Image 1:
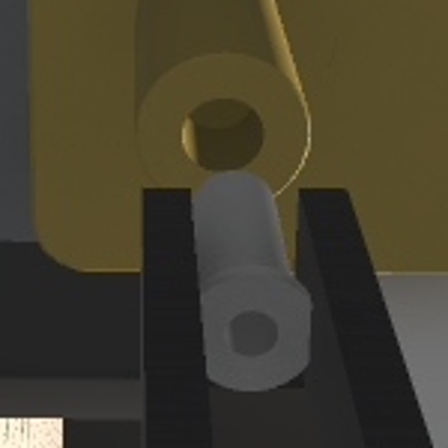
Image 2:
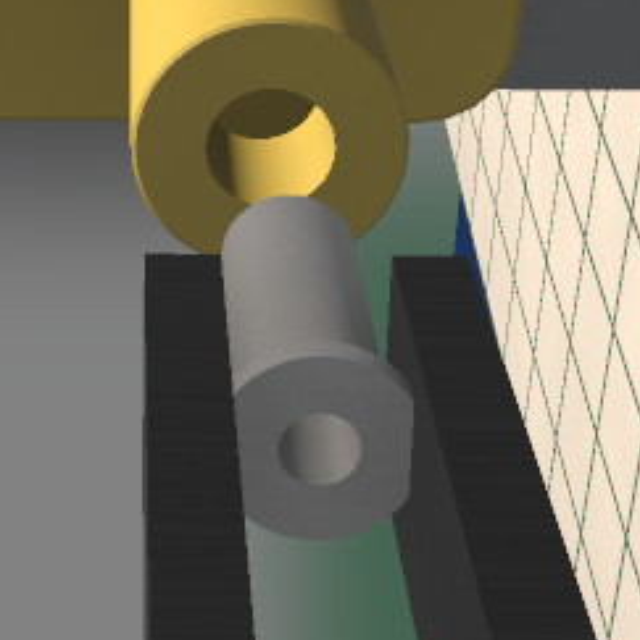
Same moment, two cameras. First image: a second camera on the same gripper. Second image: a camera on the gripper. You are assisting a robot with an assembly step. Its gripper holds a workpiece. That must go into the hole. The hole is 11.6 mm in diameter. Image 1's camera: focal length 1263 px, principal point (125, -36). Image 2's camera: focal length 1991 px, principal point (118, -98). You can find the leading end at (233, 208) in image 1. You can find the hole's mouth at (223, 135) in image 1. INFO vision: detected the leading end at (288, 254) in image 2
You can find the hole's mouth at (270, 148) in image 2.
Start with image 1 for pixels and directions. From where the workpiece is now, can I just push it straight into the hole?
Yes. It's lined up and straight, so push it straight in.

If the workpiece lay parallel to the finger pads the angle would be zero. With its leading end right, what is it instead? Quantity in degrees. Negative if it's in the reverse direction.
0
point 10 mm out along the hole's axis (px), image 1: (228, 168)
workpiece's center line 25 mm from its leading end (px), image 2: (316, 432)
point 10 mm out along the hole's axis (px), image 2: (278, 198)
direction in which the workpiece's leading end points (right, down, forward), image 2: [0.00, -0.31, 0.95]
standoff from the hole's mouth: 20.3 mm
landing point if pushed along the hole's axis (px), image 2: (270, 145)
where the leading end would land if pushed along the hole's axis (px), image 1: (222, 137)
